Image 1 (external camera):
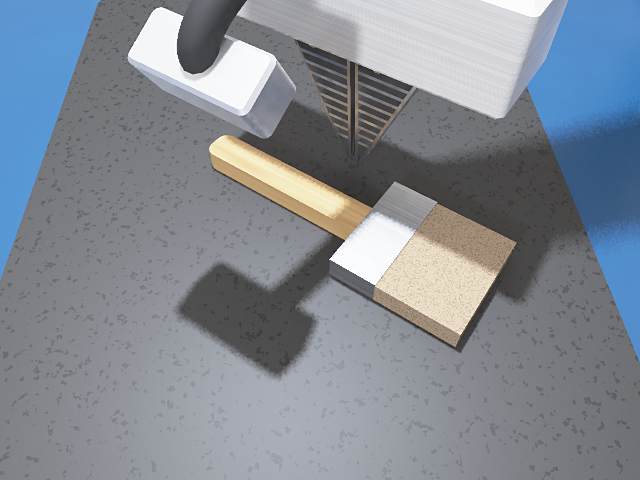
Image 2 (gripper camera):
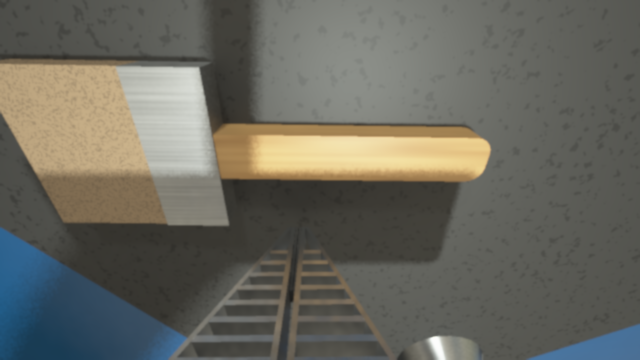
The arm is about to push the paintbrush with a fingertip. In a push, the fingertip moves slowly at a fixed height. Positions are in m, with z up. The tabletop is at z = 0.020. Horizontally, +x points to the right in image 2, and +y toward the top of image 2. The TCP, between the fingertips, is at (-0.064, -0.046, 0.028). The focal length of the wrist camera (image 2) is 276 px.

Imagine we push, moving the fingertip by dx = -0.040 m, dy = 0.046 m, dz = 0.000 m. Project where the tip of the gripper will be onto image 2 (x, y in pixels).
(186, 138)

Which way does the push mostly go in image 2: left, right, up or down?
left

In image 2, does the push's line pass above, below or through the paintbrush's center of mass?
Through it

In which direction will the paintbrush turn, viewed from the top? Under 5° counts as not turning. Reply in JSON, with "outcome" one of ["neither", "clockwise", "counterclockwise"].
{"outcome": "neither"}

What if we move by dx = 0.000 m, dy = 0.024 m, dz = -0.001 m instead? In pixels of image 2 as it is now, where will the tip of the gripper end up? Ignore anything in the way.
(297, 187)

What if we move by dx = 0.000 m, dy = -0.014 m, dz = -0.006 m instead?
(300, 244)

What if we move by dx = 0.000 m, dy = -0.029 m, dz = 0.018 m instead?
(298, 307)

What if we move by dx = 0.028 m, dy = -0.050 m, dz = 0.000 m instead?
(353, 302)

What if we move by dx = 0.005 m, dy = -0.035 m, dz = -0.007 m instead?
(312, 274)
